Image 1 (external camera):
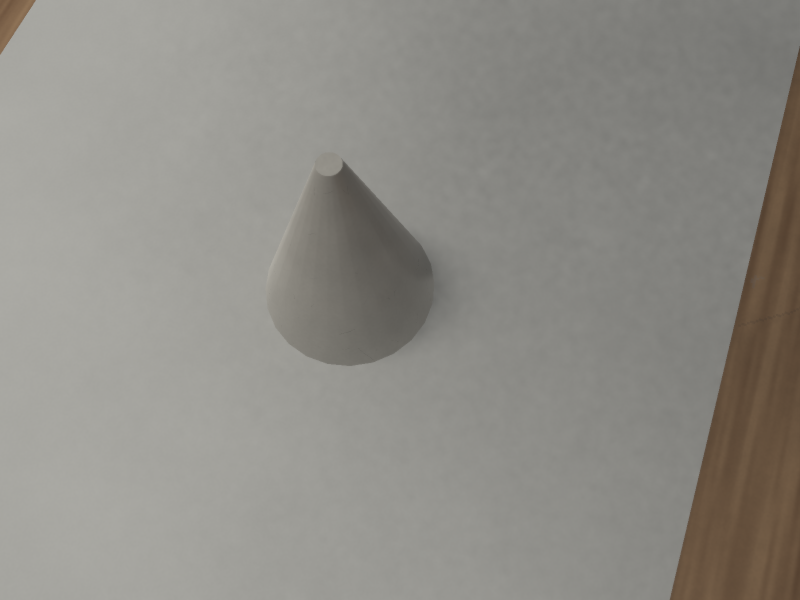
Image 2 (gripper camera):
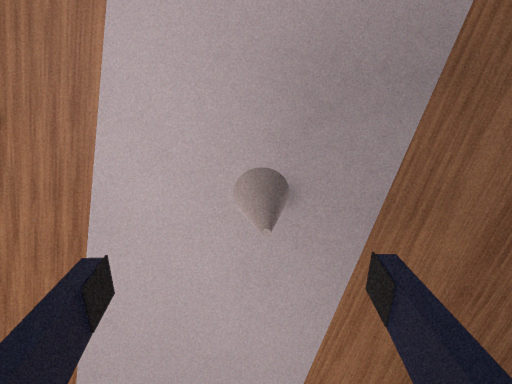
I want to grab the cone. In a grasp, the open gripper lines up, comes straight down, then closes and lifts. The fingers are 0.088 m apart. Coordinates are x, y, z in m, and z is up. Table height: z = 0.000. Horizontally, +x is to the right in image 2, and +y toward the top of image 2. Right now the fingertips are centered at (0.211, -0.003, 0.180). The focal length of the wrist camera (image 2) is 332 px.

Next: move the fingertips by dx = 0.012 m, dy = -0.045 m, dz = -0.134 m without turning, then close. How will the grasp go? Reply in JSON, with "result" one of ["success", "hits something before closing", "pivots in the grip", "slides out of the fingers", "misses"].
{"result": "success"}

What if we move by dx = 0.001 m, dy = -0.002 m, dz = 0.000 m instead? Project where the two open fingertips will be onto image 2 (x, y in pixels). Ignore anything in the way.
(116, 278) and (371, 274)

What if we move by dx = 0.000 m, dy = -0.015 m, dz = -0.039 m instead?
(147, 248) and (335, 246)
